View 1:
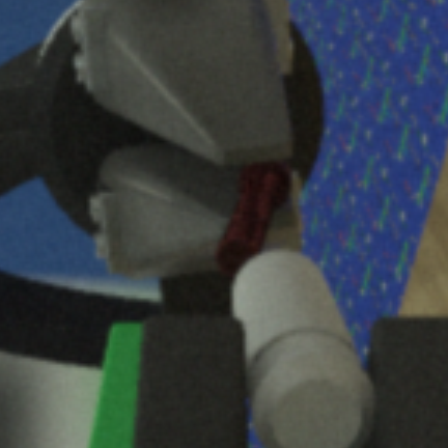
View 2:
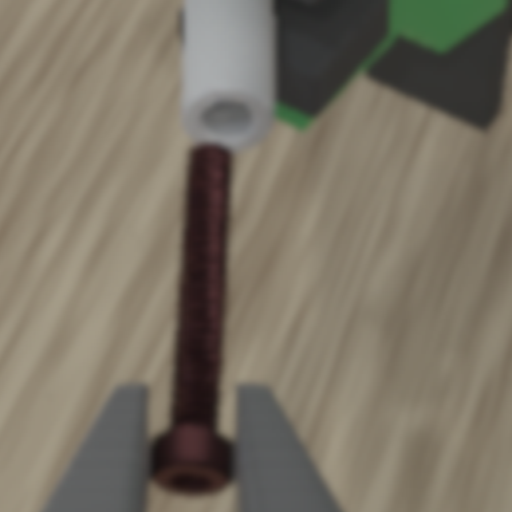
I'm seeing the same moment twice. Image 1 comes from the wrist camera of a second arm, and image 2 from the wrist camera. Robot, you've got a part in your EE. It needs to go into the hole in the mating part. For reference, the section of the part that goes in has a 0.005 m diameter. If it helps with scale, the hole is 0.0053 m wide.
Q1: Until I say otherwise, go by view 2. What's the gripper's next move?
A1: Swing the part's rear end 10 deg towards the camera, pivoting on its leading end. Move the part 2 mm right and 4 mm away from the camera. Then slide it straight in.
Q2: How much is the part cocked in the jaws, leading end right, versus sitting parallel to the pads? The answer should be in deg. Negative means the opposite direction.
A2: 3
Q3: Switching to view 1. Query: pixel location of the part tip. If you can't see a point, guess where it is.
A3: [236, 258]
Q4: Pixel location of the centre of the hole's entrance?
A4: [279, 294]
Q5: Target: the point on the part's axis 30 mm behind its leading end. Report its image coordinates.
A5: [262, 190]
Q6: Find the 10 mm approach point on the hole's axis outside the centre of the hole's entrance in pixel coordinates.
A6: [271, 267]
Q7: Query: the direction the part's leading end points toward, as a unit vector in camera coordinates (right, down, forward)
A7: [-0.09, 0.43, -0.90]
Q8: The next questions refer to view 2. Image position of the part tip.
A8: [210, 154]
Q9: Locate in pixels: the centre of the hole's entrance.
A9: [227, 122]
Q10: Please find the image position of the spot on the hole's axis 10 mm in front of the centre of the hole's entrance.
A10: [227, 188]
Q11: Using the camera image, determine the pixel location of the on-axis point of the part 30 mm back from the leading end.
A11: [194, 419]
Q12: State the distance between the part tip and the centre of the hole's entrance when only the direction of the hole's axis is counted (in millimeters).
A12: 9 mm
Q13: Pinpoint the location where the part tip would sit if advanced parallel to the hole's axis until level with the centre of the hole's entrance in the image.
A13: [211, 93]
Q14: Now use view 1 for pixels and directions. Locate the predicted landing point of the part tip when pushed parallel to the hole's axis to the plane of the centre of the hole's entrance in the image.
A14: [241, 282]
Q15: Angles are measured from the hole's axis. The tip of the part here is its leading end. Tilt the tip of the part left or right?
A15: Right
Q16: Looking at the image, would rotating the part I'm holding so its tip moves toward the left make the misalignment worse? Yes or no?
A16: Yes
